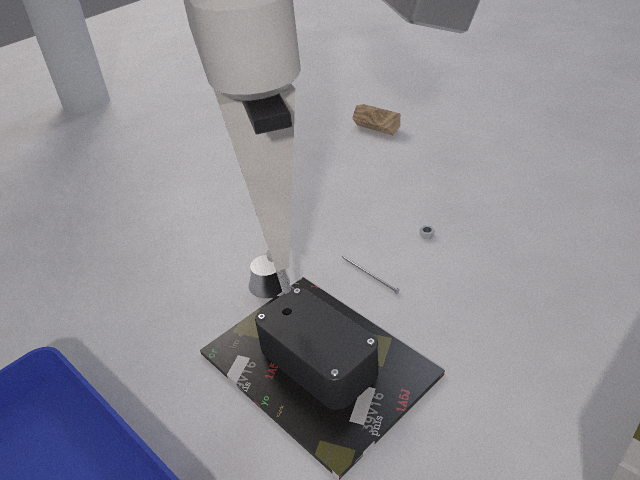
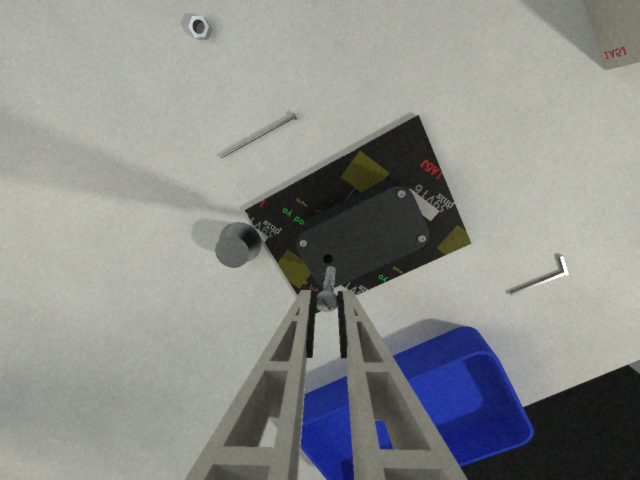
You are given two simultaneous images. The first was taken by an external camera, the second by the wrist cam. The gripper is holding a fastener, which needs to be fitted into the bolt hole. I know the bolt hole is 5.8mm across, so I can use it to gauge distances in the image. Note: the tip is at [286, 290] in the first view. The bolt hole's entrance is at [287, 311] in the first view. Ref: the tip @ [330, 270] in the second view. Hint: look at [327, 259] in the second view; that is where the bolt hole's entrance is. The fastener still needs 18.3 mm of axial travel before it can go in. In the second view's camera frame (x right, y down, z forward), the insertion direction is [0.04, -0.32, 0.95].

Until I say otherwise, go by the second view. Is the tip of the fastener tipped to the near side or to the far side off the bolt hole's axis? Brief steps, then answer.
If it were straight, the fastener would be seen about 25° from end-on
It's seen about 31° from end-on
Its back end leans 31 - 25 = 6° to the far side, so its tip points to the near side
Final answer: Near side
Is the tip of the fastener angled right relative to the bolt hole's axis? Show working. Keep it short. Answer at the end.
Tip at [330, 270]
20 mm back along its center line: [327, 292]
If it were straight, that would be at [330, 288]
The difference has a component of 2.5 px left
At about 2.22 px/mm, that's 2.5 / 2.22 = 1.1 mm
Its back end leans asin(1.1 / 20) = 3° that way, so its tip points right
Final answer: Yes
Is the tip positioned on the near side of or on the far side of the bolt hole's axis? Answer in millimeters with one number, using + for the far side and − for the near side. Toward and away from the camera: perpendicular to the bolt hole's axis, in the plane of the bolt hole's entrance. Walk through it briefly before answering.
The second view: tip at [330, 270], bolt hole at [327, 259]
The first view: tip at [286, 290], bolt hole at [287, 311]
Let g be the gap along the axis, d the offset away from the second view's camera, and s the offset to the right in the second view
s ≈ 1.8 mm
In the second view it looks 5.7 mm out along the axis: 0.38 g + 0.92 d - 0.01 s = 5.7
In the first view it looks 11.6 mm out along the axis: 0.7 g - 0.08 d - 0.71 s = 11.6
Solving: g = 18.2 mm, d = -1.3 mm
Final answer: -1.3
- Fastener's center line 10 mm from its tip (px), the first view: [282, 277]
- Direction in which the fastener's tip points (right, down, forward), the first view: [0.19, 0.78, 0.60]
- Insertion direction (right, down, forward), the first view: [0.07, 0.77, 0.63]
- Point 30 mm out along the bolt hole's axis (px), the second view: [326, 283]
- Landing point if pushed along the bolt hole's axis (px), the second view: [331, 256]
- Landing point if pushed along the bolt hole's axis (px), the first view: [290, 313]
